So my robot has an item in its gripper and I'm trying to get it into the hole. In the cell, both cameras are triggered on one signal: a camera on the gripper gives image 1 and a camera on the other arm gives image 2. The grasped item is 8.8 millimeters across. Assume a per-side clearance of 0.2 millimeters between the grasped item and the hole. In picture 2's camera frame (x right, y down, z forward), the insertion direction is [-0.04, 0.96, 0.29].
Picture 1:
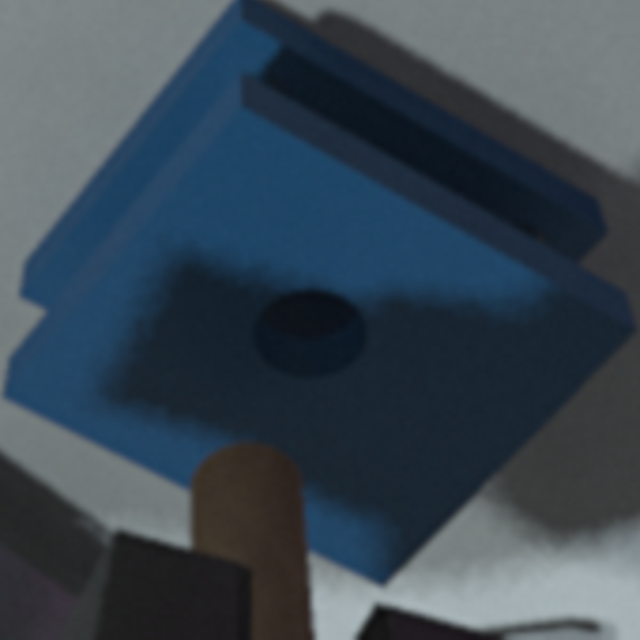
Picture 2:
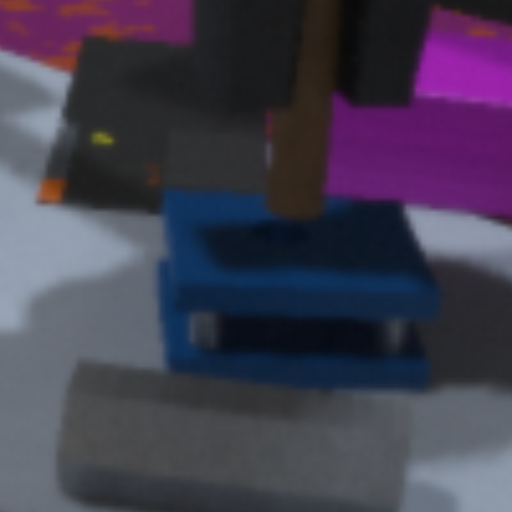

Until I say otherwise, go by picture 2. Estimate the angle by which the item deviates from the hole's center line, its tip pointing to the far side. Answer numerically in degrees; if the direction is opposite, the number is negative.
-3.8

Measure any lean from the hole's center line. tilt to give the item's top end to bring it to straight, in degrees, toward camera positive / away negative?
+3.8°

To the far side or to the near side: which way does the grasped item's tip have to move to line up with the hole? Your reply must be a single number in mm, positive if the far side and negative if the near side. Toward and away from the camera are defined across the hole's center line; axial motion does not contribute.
+9

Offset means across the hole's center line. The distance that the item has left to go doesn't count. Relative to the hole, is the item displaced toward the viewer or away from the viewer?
Toward the viewer

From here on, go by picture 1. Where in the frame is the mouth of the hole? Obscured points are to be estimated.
[310, 334]

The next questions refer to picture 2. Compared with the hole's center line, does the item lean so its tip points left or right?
right

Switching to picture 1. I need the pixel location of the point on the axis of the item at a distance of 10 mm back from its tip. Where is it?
[250, 585]

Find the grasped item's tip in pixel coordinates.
[246, 483]

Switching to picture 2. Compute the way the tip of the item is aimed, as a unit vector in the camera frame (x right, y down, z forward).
[-0.03, 0.98, 0.22]

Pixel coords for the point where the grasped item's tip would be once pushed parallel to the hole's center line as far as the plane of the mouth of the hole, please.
[288, 258]

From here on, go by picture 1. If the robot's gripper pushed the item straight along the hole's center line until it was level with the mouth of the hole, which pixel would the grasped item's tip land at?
[245, 409]

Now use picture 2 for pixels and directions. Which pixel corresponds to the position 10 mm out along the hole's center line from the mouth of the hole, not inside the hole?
[286, 171]

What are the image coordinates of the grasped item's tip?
[293, 211]

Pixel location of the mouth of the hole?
[279, 232]

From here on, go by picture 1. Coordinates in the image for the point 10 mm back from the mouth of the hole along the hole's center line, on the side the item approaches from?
[315, 429]

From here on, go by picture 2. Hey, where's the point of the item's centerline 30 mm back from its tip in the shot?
[309, 10]

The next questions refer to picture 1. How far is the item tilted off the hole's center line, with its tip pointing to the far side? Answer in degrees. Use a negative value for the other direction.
+3.8

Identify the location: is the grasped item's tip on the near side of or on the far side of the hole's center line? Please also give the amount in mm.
far side, 8 mm
